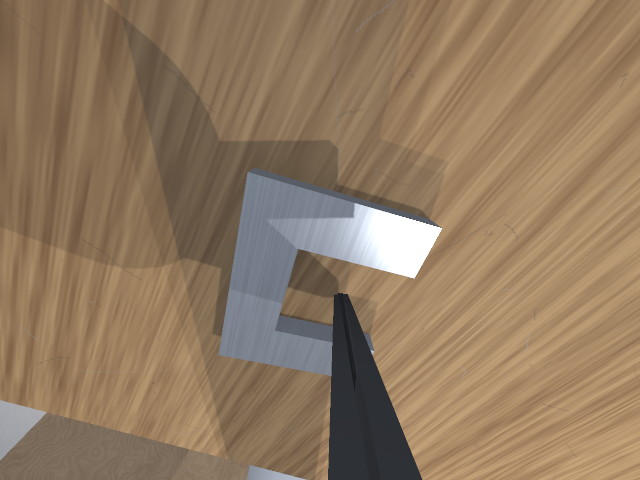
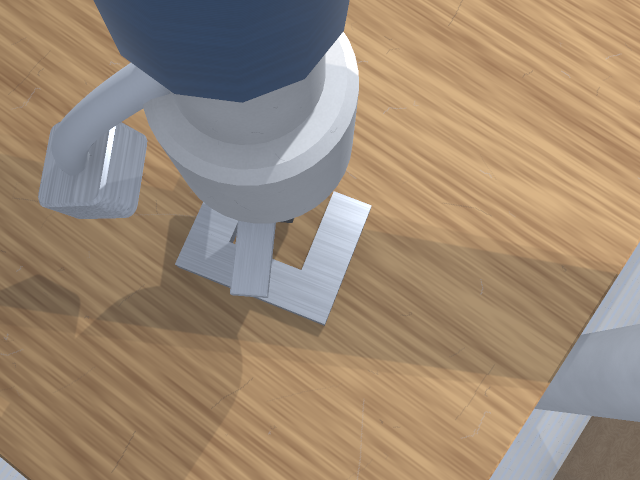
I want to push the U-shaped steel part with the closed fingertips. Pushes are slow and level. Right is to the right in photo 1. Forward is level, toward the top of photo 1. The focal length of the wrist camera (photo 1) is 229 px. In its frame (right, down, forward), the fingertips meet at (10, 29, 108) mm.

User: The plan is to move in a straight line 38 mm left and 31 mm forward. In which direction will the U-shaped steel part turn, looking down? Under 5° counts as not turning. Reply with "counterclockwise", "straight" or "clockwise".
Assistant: counterclockwise

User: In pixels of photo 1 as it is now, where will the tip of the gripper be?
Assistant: (251, 241)

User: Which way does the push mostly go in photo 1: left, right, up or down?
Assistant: left

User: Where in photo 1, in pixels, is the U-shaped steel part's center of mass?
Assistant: (303, 290)

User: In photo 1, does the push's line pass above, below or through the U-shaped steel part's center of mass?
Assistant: Above it

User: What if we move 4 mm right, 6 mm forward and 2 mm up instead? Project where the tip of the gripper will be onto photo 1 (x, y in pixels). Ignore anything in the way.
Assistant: (349, 292)
